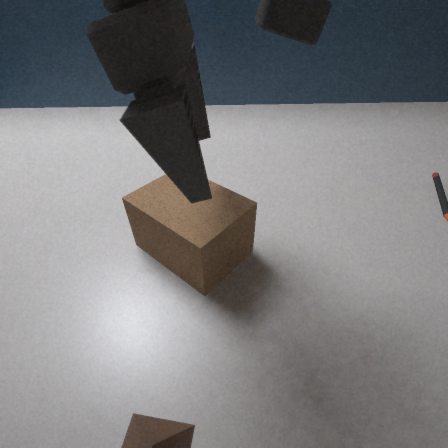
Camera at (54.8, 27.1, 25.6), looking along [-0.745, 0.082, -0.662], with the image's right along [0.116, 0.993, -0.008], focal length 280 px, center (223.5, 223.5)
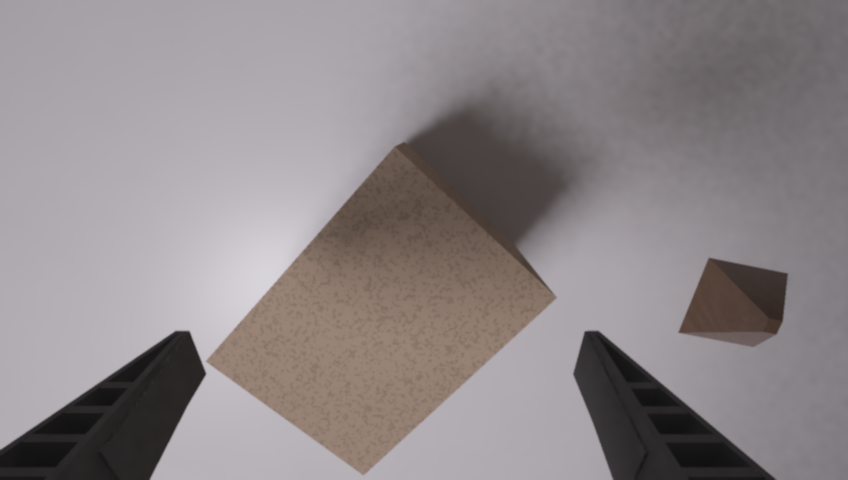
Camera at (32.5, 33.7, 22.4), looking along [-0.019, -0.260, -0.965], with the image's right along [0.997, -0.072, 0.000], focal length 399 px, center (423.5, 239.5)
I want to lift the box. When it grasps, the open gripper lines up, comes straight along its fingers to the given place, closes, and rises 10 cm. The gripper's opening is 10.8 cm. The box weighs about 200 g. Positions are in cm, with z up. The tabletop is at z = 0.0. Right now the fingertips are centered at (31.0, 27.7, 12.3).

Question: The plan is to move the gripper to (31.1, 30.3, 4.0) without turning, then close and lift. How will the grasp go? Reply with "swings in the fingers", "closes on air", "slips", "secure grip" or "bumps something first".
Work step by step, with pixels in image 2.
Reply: Open fingertips: (285, 208) and (515, 208)
Their height above the table: 4.0 cm
Way in: a finger hits the box at (533, 276).
Answer: bumps something first

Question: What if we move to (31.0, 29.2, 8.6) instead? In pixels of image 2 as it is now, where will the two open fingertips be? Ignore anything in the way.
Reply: (243, 262) and (541, 263)

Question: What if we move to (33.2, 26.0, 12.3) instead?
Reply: (283, 399) and (649, 399)

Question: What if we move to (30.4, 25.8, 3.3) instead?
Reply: (288, 293) and (498, 293)

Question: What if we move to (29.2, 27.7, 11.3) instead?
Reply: (157, 339) and (506, 340)

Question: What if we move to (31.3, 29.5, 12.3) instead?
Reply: (193, 292) and (590, 292)

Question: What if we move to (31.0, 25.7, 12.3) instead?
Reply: (213, 413) and (576, 414)

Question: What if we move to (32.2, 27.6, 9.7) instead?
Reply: (273, 313) and (585, 313)

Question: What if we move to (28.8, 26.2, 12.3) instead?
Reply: (134, 404) and (500, 404)
